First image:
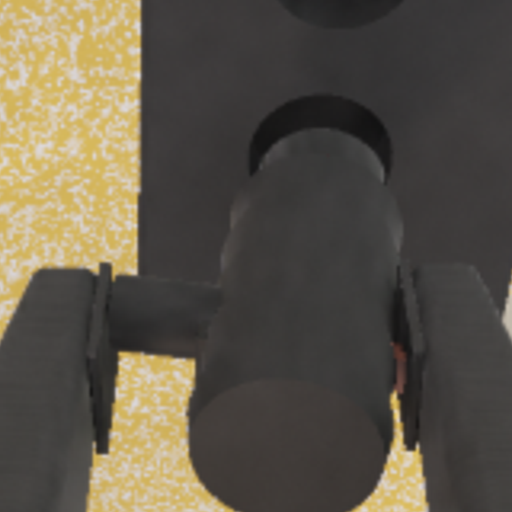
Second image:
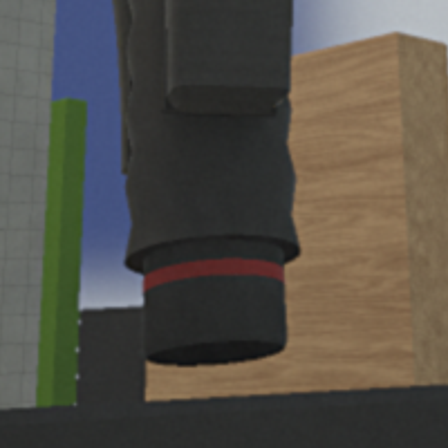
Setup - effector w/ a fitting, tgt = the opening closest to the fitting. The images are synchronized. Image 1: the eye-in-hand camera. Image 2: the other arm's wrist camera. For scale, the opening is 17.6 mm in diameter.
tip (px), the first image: [321, 183]
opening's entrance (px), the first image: [320, 159]
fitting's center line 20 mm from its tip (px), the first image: [309, 279]
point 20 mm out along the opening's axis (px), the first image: [328, 252]
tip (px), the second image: [216, 354]
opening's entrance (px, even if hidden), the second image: [220, 401]
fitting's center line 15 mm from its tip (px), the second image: [212, 214]
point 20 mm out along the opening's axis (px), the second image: [219, 208]
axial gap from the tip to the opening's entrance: 4.7 mm
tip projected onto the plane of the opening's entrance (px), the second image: [216, 402]
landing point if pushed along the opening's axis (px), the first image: [320, 163]
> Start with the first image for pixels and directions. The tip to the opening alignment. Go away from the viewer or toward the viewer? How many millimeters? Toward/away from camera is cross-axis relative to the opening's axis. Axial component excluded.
0.4 mm toward
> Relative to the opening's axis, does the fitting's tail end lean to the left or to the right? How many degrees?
6° left
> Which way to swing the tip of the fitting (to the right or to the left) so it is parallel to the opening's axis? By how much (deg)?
6° left
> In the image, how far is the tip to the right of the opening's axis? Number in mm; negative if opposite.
0.0
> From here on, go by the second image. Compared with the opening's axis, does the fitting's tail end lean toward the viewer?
no
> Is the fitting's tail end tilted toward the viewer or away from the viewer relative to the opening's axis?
away
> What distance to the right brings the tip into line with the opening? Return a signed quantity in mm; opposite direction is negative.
+0.4
